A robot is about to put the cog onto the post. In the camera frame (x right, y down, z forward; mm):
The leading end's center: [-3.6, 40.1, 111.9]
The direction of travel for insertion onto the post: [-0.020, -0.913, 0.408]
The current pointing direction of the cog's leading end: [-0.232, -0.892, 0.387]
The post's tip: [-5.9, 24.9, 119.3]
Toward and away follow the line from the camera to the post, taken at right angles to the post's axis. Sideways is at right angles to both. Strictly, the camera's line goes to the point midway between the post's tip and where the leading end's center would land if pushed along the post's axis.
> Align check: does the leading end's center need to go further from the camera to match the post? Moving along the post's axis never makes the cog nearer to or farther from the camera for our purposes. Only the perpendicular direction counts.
Yes

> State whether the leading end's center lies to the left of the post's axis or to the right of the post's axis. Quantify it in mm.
Right, 2 mm

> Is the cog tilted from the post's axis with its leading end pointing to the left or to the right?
Left

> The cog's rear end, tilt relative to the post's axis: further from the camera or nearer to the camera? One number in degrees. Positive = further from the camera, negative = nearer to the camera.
0
